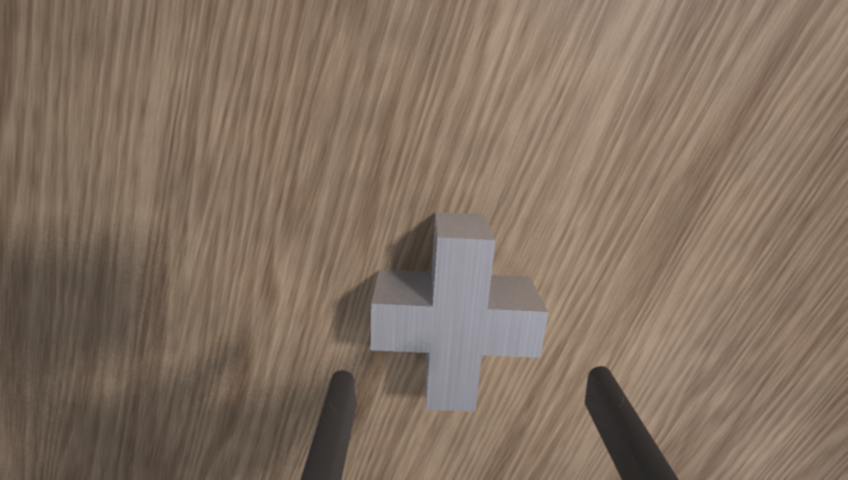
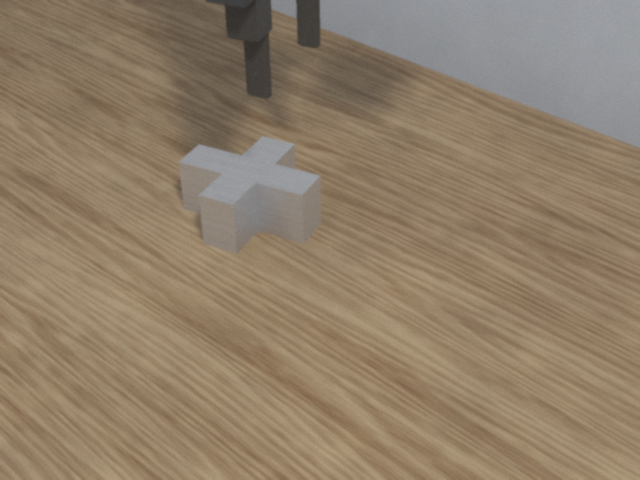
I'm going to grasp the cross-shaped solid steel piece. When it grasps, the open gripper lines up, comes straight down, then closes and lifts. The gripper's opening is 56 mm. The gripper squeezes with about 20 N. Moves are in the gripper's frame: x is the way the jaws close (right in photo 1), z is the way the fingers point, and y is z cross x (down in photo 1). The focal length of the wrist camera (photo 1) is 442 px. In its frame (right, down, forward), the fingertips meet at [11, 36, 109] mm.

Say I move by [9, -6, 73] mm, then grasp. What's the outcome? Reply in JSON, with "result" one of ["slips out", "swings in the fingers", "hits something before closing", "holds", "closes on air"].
{"result": "swings in the fingers"}

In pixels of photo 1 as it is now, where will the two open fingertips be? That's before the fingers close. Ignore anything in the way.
[404, 253] and [546, 250]

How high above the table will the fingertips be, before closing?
23 mm
